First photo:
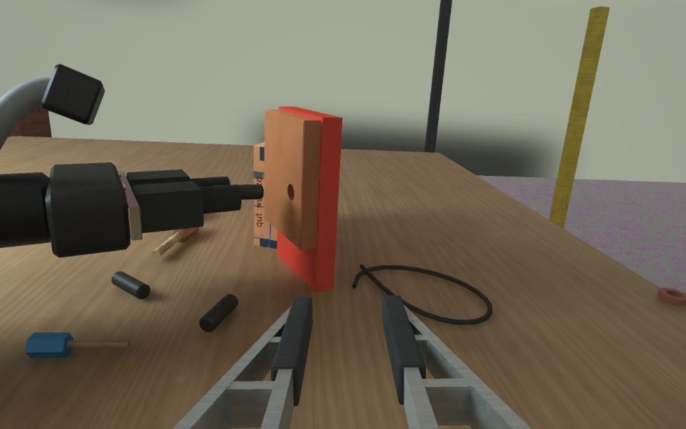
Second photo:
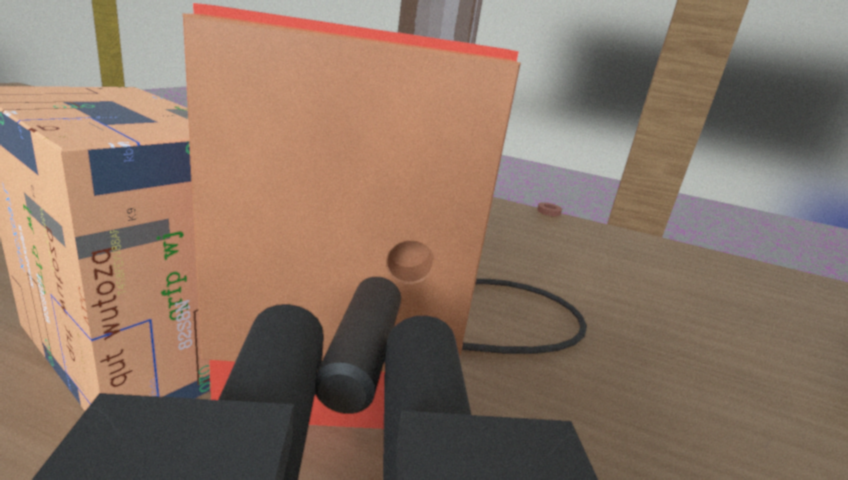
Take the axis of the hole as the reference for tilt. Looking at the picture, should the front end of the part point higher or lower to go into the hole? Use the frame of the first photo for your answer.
higher

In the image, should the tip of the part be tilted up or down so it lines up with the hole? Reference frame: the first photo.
up

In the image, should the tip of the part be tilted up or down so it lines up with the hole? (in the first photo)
up

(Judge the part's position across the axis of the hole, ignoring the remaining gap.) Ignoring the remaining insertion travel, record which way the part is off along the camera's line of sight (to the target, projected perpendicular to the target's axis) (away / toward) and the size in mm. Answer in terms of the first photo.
Away, 7.7 mm

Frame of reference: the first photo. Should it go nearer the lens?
Yes

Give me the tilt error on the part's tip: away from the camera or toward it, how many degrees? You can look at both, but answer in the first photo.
Toward the camera, 9°

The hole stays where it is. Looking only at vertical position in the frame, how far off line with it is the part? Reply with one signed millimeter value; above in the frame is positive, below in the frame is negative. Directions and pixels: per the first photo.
+2.4 mm
